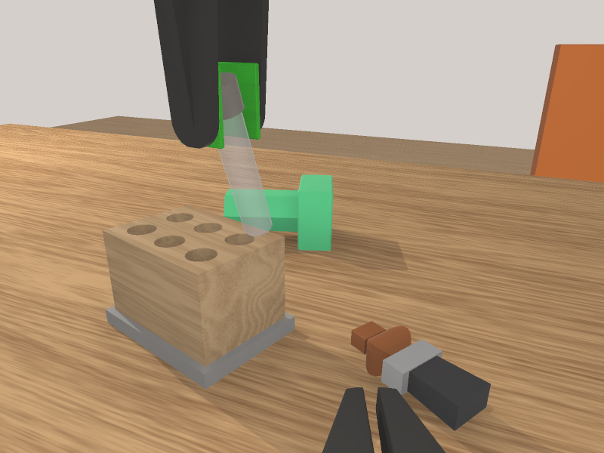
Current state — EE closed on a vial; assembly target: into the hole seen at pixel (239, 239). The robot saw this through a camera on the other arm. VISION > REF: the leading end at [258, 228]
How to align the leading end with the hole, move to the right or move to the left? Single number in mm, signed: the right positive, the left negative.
-9
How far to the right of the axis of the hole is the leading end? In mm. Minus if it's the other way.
9
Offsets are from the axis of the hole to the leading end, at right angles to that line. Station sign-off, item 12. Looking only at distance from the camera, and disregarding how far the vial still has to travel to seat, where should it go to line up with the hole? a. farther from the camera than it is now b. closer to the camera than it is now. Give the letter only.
a
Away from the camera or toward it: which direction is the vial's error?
Toward the camera.
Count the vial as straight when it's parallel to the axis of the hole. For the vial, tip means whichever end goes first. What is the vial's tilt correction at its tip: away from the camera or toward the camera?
The tip needs 16° toward the camera.
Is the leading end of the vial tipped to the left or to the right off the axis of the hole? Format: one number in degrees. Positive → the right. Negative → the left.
12
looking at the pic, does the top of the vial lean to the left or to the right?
left
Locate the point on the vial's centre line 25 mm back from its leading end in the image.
[245, 184]
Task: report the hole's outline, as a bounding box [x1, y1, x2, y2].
[224, 233, 254, 245]
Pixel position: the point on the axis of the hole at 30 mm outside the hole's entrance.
[237, 183]
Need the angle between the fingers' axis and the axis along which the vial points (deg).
20
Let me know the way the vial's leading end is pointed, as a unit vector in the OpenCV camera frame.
[0.17, 0.77, 0.62]
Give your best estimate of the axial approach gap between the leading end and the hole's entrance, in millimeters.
12
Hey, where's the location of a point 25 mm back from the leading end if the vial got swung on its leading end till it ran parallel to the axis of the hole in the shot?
[257, 177]
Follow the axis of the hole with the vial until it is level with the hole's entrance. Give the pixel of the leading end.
[259, 251]
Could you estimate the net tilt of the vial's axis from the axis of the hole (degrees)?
20
